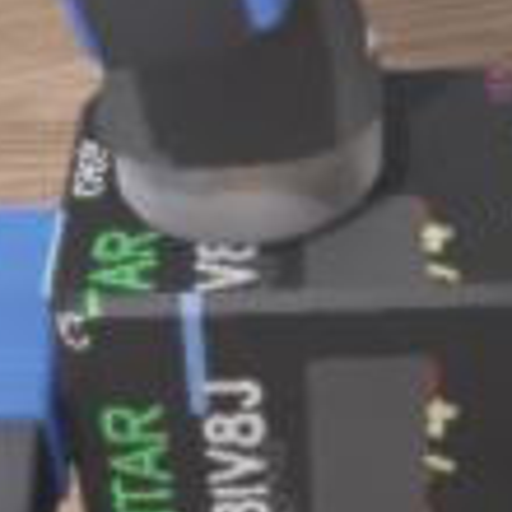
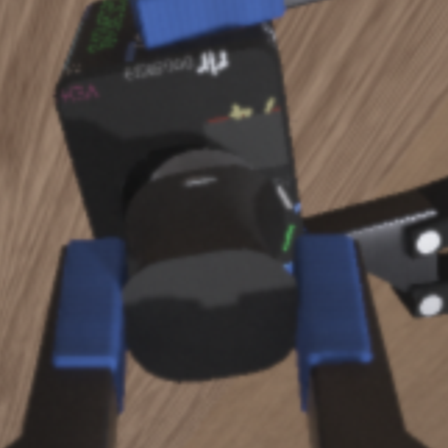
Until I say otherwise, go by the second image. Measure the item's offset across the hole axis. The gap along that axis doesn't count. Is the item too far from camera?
No

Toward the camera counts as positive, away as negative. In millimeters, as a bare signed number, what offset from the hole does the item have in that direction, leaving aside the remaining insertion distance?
1

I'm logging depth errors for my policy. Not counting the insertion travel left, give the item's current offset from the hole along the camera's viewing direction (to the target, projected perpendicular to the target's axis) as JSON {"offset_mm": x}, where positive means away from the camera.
{"offset_mm": -1}

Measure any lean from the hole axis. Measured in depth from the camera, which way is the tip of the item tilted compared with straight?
Toward the camera

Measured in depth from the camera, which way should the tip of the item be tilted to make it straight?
Away from the camera

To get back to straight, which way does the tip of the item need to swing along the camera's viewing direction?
Away from the camera

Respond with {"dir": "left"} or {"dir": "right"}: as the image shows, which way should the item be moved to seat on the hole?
{"dir": "left"}

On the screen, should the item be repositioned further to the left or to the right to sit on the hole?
It should be repositioned further to the left.

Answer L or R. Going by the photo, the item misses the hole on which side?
R
